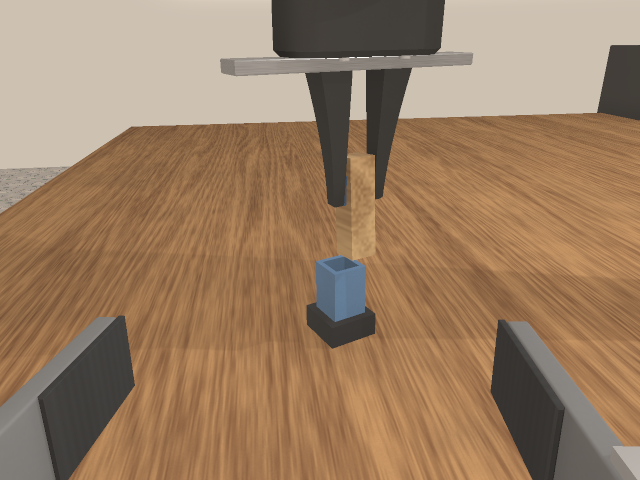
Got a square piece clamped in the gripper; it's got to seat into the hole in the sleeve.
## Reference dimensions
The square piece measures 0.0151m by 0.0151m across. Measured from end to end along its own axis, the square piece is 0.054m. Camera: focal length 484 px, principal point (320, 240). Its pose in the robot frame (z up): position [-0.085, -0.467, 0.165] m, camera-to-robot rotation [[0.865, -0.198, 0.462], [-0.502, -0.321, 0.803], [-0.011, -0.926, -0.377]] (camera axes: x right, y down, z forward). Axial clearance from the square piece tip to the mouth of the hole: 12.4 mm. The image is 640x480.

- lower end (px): (356, 253)
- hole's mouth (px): (340, 263)
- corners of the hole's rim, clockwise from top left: (322, 262), (344, 256), (359, 265), (336, 271)
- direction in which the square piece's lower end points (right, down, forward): [0.04, 0.95, 0.31]
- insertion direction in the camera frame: [0.01, 0.93, 0.38]
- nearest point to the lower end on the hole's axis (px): (340, 244)
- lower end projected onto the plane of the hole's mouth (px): (355, 274)
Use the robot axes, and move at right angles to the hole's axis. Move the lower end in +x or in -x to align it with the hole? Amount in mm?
0.2 mm +x
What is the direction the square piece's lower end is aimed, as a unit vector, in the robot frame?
[-0.01, -0.07, -1.00]
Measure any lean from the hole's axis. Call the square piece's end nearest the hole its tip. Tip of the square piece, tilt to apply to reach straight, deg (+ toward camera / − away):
-4°
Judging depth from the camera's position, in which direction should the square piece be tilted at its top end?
Toward the camera's position
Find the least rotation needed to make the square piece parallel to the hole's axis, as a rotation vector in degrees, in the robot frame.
[4, -1, 0]
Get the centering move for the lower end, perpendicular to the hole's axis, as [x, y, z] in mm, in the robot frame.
[0.2, 15.9, 0.0]
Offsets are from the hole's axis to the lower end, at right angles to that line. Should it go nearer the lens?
No
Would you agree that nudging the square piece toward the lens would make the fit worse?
Yes
